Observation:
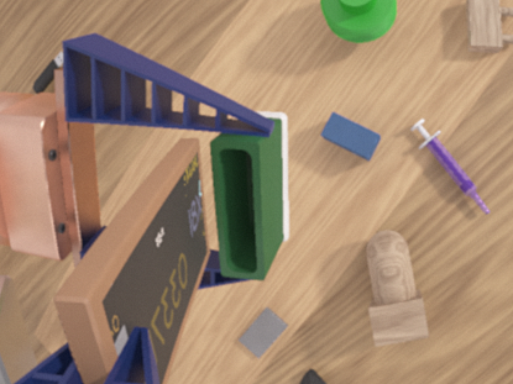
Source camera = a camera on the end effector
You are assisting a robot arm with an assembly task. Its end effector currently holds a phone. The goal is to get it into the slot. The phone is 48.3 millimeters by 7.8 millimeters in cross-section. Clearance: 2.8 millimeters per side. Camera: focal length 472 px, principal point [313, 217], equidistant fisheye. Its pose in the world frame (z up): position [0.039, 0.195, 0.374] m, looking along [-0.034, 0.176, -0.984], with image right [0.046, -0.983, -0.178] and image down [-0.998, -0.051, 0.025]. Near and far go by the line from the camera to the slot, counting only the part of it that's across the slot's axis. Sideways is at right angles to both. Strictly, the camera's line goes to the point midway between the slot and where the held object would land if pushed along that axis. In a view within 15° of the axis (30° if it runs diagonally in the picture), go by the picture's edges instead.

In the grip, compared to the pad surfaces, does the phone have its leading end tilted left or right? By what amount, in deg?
0°

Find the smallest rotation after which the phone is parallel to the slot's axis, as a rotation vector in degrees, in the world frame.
[-10, -1, -5]

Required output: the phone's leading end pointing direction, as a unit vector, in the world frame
[0.40, 0.20, -0.89]

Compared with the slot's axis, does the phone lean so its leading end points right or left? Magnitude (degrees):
left, 8°

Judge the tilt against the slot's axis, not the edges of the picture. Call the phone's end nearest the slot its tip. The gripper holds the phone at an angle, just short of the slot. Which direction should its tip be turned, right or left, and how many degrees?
Right, 8 degrees

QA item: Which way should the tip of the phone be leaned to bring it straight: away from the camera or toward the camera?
The tip should be leaned 9° toward the camera.

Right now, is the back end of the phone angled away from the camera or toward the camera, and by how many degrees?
Toward the camera, 9 degrees

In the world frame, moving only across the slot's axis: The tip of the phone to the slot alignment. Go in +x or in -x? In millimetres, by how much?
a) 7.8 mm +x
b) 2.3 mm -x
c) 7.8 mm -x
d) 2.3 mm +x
c

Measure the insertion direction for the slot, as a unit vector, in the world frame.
[0.43, 0.00, -0.90]

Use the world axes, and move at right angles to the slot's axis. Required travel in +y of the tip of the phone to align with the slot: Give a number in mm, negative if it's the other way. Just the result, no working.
-14.9

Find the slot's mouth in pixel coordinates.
[238, 215]

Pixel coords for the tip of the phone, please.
[194, 198]

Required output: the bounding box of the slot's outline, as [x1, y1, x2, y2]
[218, 148, 257, 272]

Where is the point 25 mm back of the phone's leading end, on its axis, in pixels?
[179, 228]

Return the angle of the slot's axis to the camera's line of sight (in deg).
33°

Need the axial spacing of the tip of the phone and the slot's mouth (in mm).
5.1 mm

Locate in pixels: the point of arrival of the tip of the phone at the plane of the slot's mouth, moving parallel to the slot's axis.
[199, 193]
